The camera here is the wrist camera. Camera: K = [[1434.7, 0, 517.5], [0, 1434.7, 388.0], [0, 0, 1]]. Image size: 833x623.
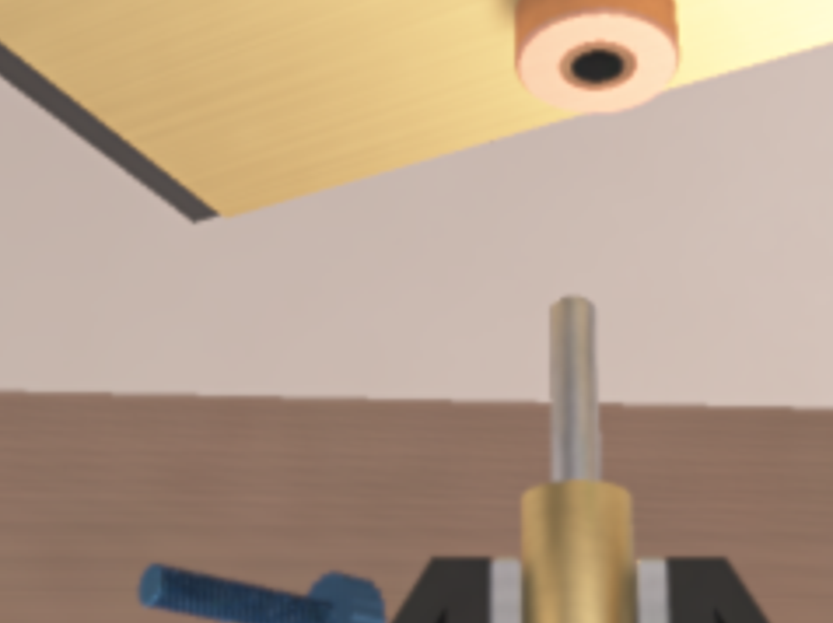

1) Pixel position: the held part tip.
x=572, y=303
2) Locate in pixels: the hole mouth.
x=597, y=66
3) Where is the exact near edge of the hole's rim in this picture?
x=597, y=48
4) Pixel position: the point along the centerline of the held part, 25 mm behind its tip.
x=577, y=584
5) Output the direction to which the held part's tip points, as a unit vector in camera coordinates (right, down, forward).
[0.00, -0.91, 0.42]
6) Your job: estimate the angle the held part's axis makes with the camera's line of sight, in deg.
62 degrees
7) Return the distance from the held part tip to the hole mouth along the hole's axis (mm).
19.2 mm
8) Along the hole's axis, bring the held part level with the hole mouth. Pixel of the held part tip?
x=566, y=118
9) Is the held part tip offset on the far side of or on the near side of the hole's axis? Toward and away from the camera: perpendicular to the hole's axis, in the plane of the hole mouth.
far side
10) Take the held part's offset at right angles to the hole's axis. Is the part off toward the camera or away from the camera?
away from the camera
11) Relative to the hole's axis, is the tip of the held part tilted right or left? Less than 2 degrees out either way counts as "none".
none
